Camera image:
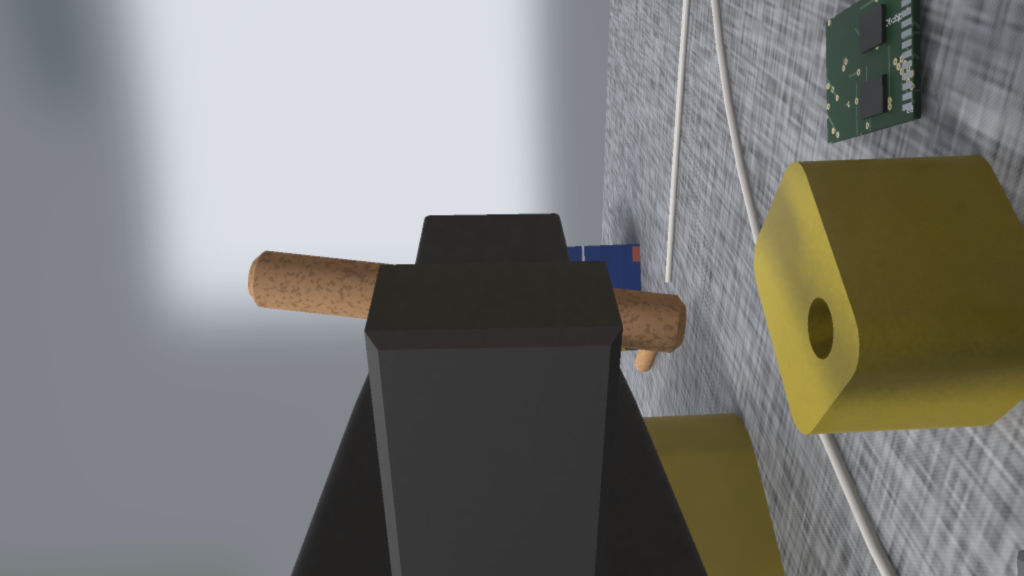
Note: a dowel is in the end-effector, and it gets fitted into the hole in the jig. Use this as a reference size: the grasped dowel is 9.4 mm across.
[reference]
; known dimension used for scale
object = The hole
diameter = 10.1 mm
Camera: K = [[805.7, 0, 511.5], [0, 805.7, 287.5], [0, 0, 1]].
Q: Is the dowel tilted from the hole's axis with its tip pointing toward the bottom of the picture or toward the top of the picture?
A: down

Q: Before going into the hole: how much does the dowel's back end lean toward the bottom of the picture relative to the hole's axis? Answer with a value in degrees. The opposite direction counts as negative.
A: -9

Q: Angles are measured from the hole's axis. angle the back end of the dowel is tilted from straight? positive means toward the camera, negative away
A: -4°

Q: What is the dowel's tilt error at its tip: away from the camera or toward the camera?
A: The tip is off by 4° toward the camera.

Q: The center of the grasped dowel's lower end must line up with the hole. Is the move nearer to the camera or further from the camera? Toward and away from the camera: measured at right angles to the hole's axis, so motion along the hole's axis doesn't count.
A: further

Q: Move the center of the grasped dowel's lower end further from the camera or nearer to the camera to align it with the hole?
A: further

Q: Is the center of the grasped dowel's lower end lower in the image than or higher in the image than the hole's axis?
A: higher

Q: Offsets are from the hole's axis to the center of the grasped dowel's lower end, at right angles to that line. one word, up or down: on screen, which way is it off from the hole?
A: up
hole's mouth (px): (820, 328)
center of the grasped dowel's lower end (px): (682, 325)
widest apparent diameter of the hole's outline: 62 px
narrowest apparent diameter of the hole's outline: 25 px
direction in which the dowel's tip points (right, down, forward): [0.99, 0.11, -0.04]
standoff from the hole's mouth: 22.8 mm
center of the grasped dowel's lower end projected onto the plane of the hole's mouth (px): (822, 319)
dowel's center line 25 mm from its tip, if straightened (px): (527, 331)
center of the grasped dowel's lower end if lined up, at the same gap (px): (681, 334)
